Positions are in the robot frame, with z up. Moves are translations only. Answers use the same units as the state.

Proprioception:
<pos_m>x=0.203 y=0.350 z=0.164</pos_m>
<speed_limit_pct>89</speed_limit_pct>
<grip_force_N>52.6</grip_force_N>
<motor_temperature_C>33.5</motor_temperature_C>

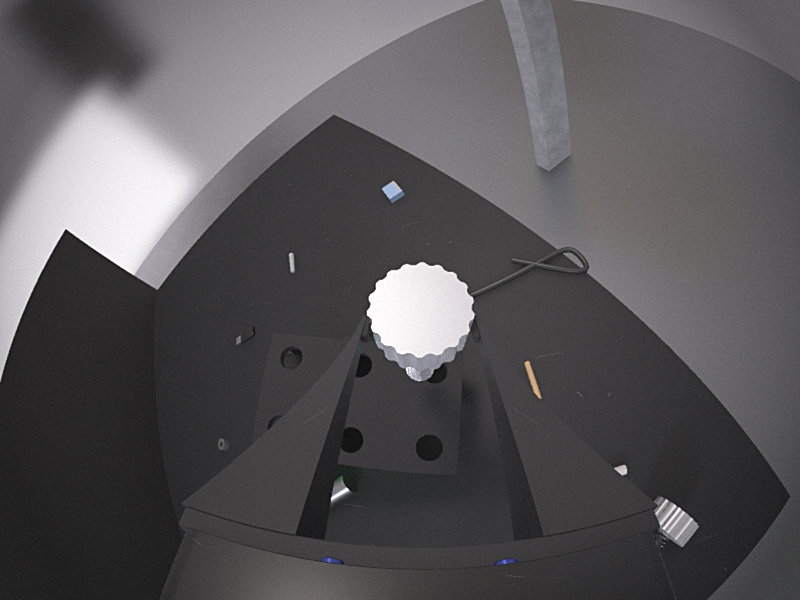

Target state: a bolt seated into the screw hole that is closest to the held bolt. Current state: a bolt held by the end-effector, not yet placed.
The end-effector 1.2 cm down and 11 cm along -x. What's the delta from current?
x=-0.110 y=0.000 z=-0.012
